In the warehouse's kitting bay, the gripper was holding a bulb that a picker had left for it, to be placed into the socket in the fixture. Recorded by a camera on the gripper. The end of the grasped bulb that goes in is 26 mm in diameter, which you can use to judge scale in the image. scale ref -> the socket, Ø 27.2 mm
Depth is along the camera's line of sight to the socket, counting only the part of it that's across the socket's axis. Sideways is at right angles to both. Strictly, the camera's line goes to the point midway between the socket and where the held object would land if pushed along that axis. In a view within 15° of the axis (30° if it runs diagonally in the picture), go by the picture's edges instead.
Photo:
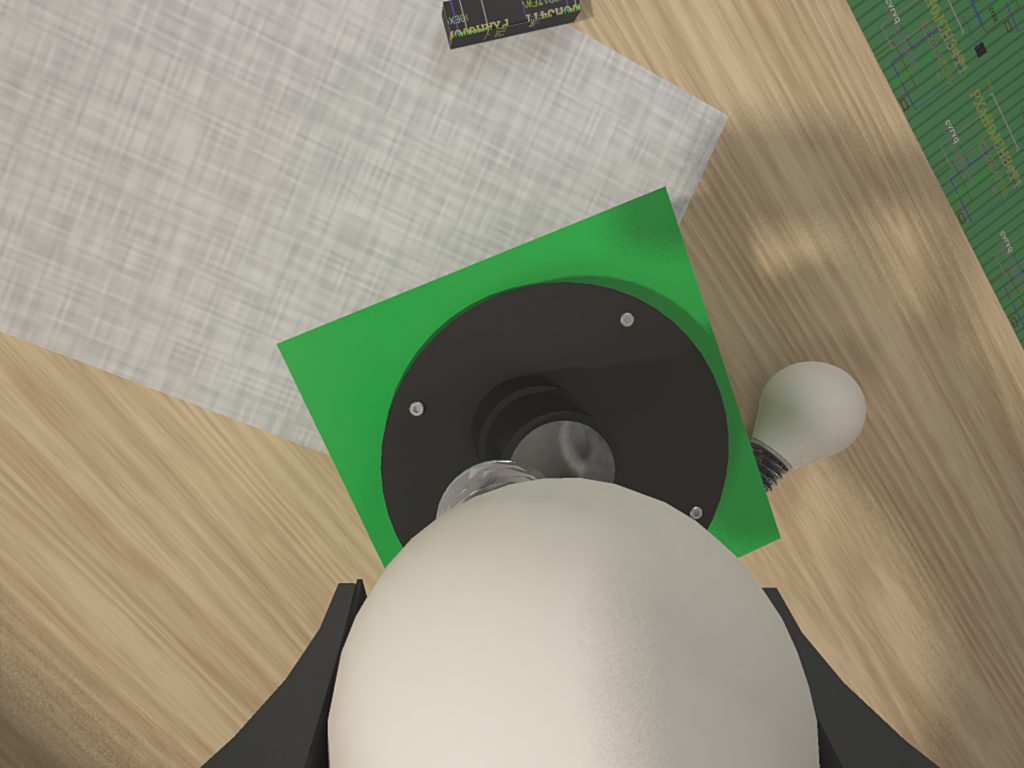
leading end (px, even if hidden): [498, 518]
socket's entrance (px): [562, 474]
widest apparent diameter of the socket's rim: 110 px
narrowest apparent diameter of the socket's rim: 103 px
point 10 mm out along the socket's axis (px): [572, 487]
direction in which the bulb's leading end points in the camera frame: [-0.16, -0.17, 0.97]
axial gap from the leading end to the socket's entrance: 25.6 mm
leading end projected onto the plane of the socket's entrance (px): [483, 480]

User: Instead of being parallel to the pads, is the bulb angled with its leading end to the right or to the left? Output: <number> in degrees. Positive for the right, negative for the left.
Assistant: -8

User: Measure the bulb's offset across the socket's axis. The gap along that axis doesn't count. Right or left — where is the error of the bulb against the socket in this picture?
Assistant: Left

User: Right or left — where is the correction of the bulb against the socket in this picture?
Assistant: Right

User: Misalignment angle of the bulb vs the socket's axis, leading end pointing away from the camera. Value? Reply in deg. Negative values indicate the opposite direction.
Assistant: -1
